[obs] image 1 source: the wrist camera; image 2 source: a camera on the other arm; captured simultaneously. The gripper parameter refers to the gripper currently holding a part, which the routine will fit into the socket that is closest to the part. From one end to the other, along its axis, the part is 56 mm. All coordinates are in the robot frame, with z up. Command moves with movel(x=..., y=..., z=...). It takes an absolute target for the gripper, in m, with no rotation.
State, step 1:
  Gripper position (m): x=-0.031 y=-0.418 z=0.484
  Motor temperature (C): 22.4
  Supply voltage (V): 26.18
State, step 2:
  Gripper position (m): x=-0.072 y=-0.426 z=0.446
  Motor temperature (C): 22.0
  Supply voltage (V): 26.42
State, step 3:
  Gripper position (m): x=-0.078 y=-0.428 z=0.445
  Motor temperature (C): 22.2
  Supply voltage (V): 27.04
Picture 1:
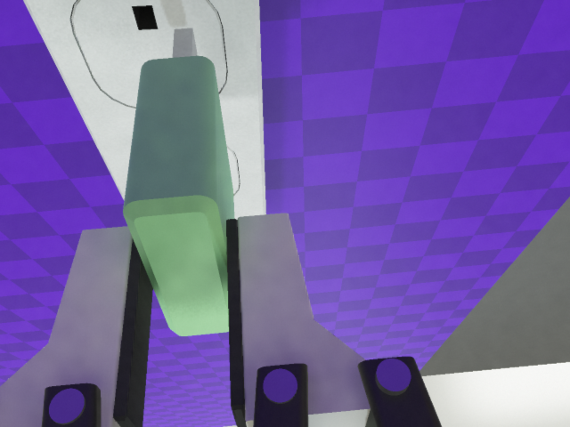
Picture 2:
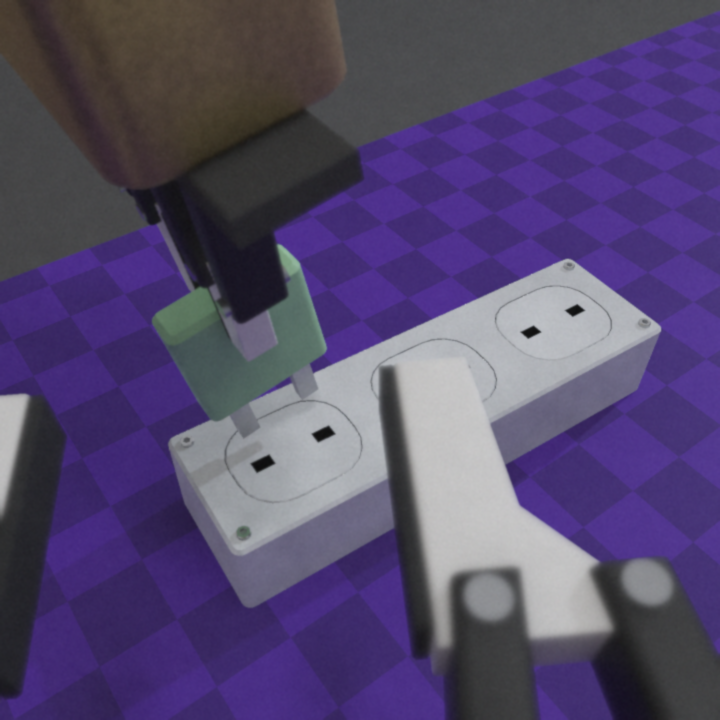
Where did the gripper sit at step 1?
x=-0.031 y=-0.418 z=0.484
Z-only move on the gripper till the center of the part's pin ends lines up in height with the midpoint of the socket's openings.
movel(x=-0.078, y=-0.428, z=0.436)
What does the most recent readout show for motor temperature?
22.2 C
